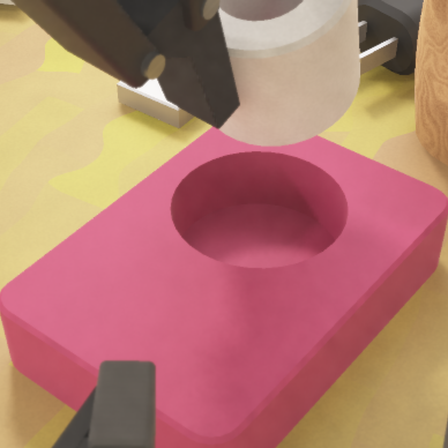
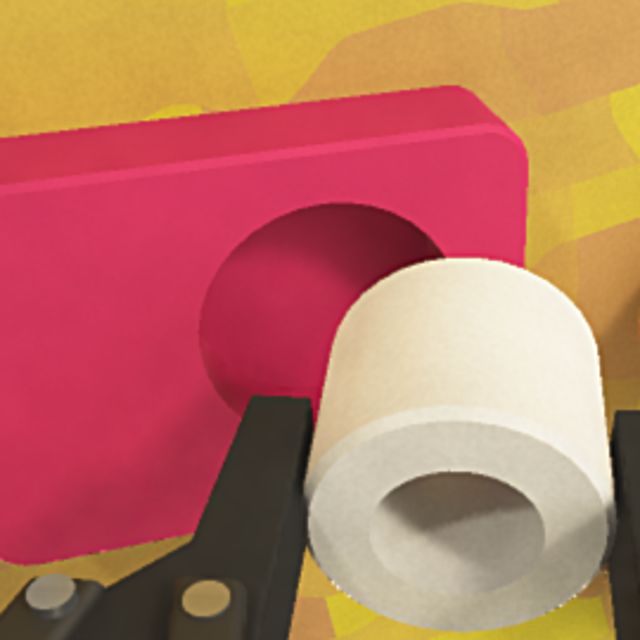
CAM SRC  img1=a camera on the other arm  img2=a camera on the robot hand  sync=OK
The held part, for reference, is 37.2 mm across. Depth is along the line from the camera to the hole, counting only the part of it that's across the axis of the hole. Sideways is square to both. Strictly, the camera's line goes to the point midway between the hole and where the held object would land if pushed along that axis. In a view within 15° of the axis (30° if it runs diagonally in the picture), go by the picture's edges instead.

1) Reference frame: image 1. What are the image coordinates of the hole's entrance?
(258, 206)
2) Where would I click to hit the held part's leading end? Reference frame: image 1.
(277, 78)
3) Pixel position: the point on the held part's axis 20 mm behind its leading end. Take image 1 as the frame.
(268, 18)
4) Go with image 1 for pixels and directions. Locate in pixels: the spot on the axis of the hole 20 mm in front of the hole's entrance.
(260, 138)
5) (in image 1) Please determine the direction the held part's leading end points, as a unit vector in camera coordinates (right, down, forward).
[0.18, 0.44, 0.88]
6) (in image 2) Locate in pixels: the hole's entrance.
(333, 330)
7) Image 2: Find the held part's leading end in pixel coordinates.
(463, 376)
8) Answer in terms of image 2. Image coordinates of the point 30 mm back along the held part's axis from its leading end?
(457, 529)
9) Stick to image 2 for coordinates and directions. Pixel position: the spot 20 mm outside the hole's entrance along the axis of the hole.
(363, 397)
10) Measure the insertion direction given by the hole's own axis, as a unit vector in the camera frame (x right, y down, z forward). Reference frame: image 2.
[-0.28, -0.60, 0.75]
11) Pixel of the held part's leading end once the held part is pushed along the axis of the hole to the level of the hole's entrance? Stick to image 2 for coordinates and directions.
(411, 289)
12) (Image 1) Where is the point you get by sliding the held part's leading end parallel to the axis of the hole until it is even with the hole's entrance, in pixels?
(273, 170)
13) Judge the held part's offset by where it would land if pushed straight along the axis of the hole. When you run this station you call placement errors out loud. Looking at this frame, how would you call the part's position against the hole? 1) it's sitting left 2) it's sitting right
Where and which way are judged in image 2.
2
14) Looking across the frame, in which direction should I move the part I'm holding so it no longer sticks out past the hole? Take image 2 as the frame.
To the left.
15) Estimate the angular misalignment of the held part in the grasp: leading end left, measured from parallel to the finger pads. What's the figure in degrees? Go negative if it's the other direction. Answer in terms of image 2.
0.0
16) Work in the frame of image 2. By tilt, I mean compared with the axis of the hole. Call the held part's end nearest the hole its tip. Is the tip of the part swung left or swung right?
It's swung right.
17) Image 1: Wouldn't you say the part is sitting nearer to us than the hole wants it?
No
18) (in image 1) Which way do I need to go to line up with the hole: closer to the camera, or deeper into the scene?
Closer to the camera.
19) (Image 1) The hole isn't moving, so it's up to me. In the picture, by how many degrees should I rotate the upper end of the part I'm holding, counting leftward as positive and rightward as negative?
-7.5°
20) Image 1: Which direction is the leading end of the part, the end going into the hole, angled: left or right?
right
